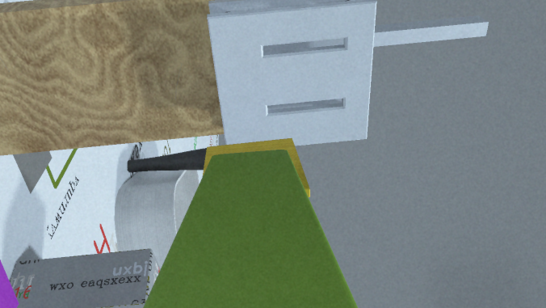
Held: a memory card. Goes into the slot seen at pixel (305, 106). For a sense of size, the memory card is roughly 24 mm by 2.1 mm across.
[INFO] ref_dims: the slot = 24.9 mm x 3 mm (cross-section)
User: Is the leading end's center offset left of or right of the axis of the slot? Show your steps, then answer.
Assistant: Leading end at x=249, y=145, slot at x=305, y=106
Gap along the axis ≈ 22.5 mm
Pushed straight in, it lands at x=247, y=105
Its miss has a component of 57.5 px left
Scale that way ≈ 3.08 px/mm
Offset = 57.5 / 3.08 = 18.7 mm
So: left
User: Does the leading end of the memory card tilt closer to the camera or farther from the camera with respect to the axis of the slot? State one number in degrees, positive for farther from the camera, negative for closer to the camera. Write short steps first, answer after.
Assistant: Leading end at x=249, y=145
10 mm back along its center line: x=251, y=159
If it were straight, that would be at x=251, y=167
The difference has a component of 7.2 px closer to the camera
At about 3.05 px/mm, that's 7.2 / 3.05 = 2.4 mm
Its tail end leans asin(2.4 / 10) = 14° that way, so its leading end points farther from the camera
So: 14
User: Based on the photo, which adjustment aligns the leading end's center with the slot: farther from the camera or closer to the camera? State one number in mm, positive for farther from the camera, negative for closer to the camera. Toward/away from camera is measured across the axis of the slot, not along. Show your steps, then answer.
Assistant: Leading end at x=249, y=145, slot at x=305, y=106
Gap along the axis ≈ 22.5 mm
Pushed straight in, it lands at x=247, y=105
Its miss has a component of 11.8 px closer to the camera
Scale that way ≈ 2.66 px/mm
Offset = 11.8 / 2.66 = 4.4 mm
So: 4.4
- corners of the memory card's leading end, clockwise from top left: x=207, y=146, x=291, y=137, x=292, y=144, x=208, y=153
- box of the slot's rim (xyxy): [267, 99, 343, 114]
